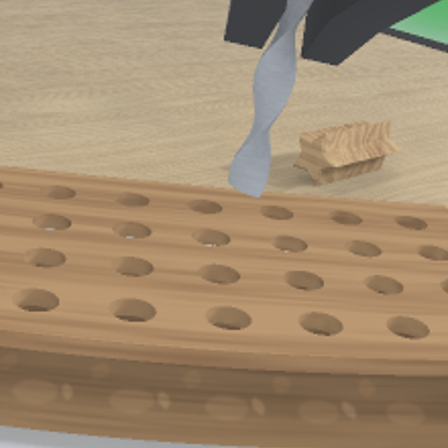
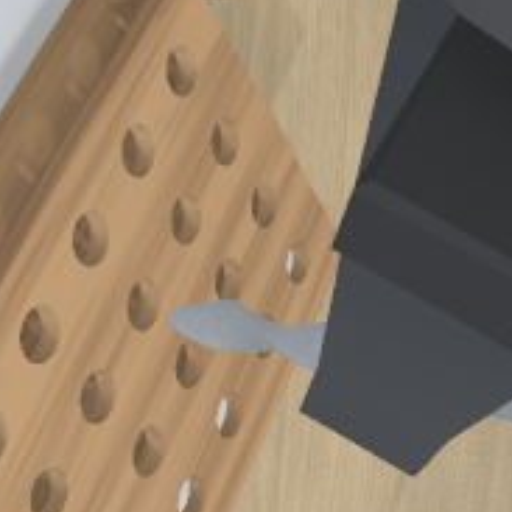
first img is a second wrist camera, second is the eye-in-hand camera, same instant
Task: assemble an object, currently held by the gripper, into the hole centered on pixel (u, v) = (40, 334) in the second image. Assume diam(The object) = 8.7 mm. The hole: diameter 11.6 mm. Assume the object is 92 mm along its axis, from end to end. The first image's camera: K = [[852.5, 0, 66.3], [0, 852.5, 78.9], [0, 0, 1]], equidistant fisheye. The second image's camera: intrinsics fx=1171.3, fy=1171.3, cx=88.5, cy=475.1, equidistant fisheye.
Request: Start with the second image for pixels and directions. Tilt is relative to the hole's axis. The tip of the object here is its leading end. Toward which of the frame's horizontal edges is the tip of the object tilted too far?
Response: Toward the top edge

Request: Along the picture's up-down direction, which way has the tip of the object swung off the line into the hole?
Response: Upward

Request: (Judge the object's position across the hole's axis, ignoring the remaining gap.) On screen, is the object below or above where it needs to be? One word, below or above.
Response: above

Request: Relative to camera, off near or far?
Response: Near

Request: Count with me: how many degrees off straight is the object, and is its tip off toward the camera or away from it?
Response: 5 degrees, away from the camera.

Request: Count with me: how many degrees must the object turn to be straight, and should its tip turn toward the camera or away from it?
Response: 5 degrees, toward the camera.

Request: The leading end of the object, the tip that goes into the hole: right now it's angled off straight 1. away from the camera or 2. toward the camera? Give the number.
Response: 1
